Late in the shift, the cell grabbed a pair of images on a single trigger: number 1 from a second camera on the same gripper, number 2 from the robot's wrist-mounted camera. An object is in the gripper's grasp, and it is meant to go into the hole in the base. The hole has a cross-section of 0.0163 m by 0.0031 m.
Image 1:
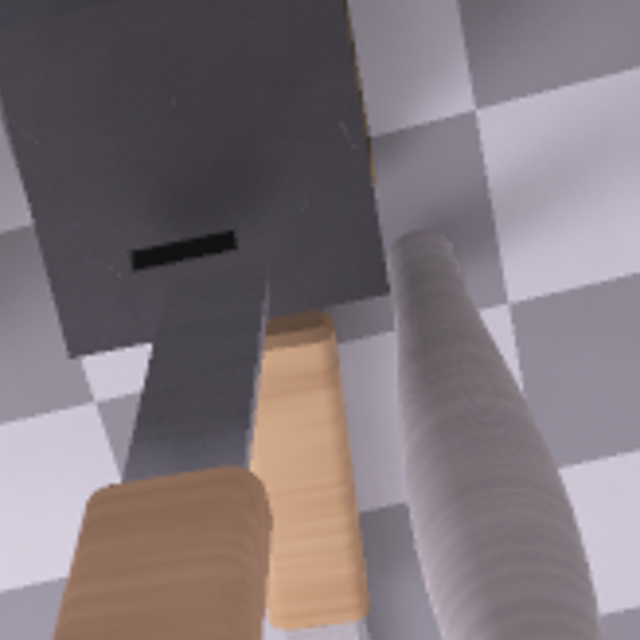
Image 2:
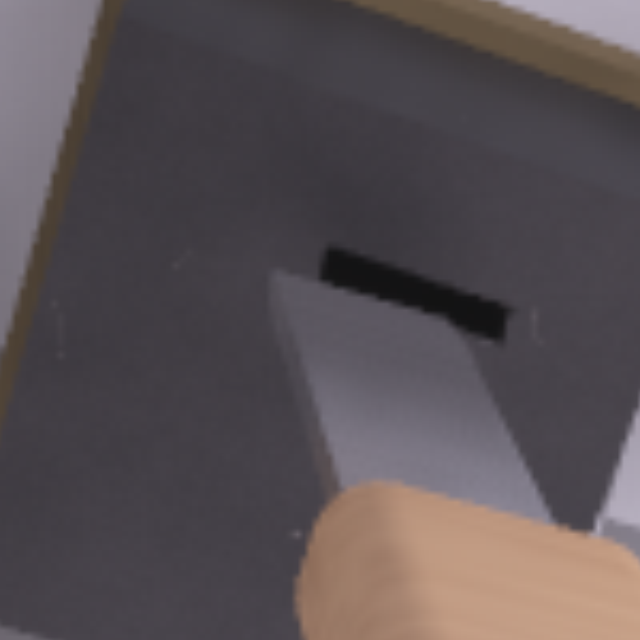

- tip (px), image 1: x=220, y=273
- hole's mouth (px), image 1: x=183, y=251
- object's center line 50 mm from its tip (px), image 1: x=192, y=436
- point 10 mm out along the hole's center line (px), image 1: x=184, y=277
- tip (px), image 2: x=357, y=300
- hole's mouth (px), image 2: x=415, y=296
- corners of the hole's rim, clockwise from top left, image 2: x=329, y=247, x=511, y=310, x=499, y=343, x=318, y=282
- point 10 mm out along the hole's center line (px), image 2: x=418, y=324
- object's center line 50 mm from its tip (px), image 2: x=435, y=496
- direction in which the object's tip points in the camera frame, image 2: [-0.19, -0.45, 0.87]
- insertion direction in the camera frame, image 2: [-0.10, -0.43, 0.90]
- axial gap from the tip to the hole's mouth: 10.5 mm
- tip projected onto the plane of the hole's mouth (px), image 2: x=356, y=271
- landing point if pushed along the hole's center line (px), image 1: x=218, y=247
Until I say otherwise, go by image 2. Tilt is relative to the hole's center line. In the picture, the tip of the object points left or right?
left
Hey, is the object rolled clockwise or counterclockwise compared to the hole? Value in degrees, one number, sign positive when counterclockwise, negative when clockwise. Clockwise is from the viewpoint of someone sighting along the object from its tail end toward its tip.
1
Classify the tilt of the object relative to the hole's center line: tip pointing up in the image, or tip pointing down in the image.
up
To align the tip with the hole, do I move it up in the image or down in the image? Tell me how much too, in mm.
down, 2.3 mm
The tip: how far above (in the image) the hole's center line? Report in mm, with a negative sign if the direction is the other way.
2.3
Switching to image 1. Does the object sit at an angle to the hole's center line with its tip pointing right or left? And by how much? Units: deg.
right, 6°
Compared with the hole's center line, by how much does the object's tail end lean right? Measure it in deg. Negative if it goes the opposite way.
-6
